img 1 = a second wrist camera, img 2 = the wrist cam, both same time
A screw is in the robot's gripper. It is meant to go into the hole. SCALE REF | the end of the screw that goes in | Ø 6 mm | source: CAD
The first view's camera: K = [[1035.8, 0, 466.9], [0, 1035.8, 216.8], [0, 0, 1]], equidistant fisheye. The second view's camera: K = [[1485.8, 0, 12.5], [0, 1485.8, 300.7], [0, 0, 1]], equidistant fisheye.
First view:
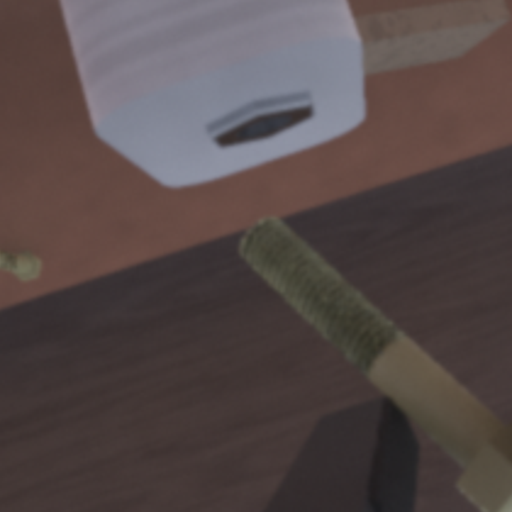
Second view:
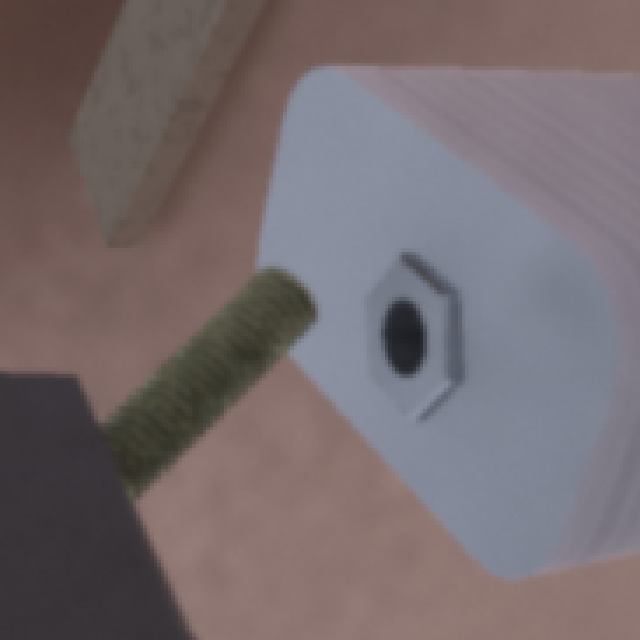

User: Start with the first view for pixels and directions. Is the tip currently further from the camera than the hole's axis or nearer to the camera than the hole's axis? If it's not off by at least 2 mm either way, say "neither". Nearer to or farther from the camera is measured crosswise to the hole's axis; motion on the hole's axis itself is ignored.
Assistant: neither
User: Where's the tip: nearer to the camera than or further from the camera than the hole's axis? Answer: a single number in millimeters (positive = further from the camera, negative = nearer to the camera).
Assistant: +1.0
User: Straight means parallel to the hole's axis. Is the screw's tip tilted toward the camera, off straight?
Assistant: No.
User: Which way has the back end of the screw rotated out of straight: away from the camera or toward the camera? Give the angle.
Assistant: Toward the camera, 26°
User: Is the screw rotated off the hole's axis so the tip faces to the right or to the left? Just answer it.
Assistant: left
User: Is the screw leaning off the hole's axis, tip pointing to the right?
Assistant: no
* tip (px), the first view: [259, 236]
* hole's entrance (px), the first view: [264, 127]
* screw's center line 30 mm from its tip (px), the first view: [453, 418]
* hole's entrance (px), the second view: [404, 338]
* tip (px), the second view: [290, 295]
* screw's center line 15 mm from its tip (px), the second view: [159, 422]
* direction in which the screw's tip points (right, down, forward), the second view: [0.70, -0.61, 0.37]
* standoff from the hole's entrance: 11.3 mm
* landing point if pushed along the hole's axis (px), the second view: [411, 286]
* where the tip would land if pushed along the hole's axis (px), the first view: [228, 140]
